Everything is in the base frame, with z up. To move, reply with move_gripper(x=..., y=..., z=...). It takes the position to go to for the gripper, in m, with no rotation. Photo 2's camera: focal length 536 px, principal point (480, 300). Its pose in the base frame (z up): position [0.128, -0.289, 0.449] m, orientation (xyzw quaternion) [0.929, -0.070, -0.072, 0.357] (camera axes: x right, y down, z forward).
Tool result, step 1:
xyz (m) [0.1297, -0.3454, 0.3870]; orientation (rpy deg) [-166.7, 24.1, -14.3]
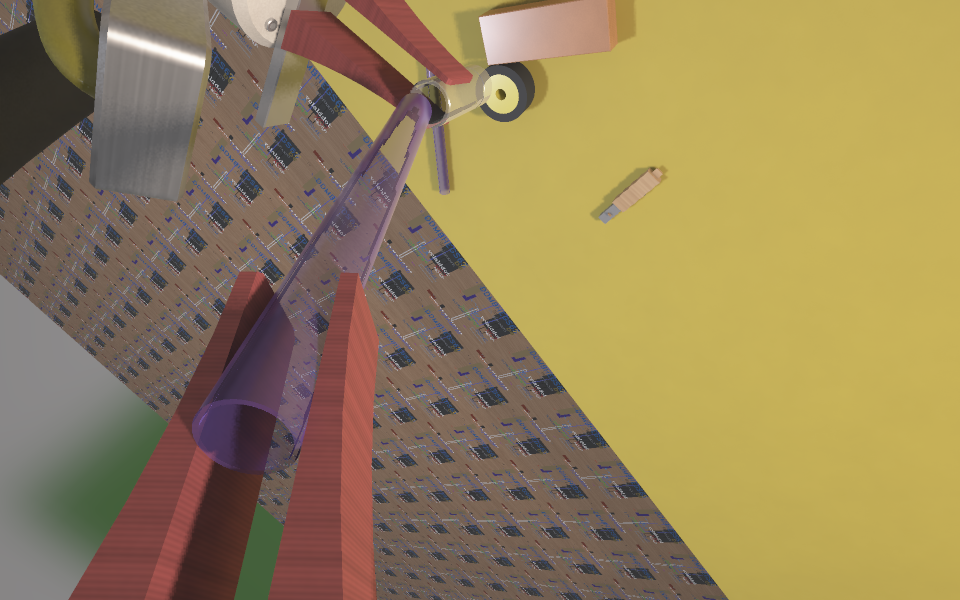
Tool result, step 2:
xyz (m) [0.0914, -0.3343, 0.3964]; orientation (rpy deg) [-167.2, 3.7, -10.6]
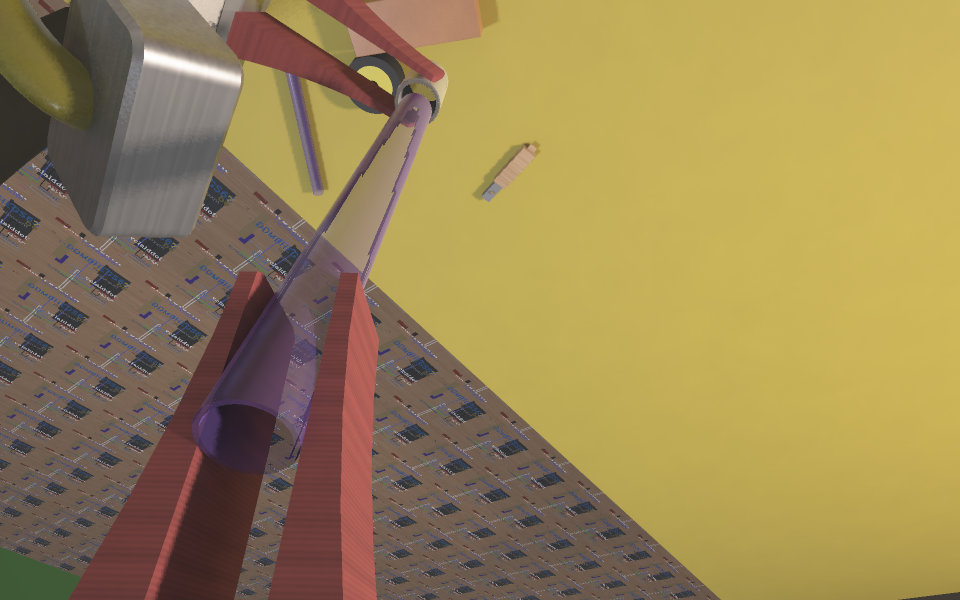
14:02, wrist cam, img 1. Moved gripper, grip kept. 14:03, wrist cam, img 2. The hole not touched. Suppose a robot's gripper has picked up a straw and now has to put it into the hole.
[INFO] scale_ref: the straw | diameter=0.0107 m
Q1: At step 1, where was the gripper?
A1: [0.1297, -0.3454, 0.3870]

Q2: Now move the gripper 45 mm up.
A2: move_gripper(x=0.0914, y=-0.3343, z=0.4414)
